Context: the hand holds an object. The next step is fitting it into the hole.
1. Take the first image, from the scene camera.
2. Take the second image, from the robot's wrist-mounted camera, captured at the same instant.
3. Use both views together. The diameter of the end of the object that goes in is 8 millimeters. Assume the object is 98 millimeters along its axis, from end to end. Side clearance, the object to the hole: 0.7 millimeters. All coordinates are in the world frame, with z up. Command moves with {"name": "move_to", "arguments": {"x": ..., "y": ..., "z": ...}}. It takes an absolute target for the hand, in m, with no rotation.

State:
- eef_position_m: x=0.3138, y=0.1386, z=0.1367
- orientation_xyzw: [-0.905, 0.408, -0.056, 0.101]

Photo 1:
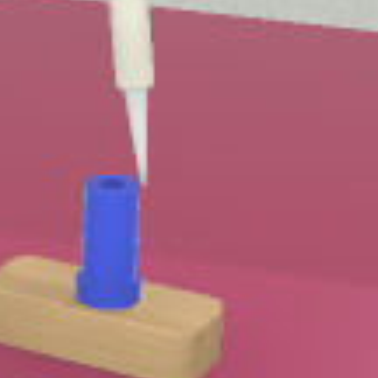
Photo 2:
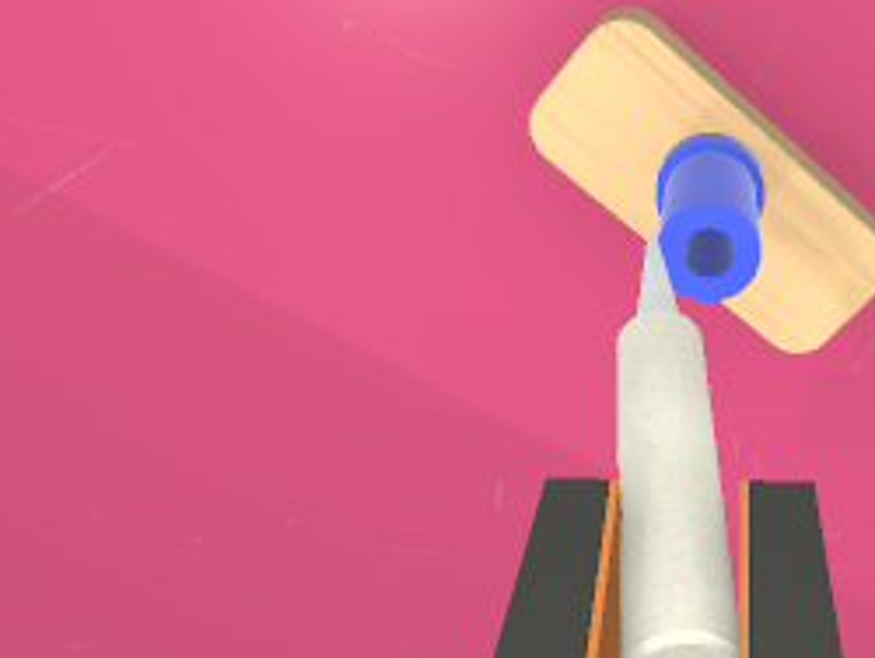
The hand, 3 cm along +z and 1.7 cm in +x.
{"name": "move_to", "arguments": {"x": 0.3308, "y": 0.1386, "z": 0.1667}}
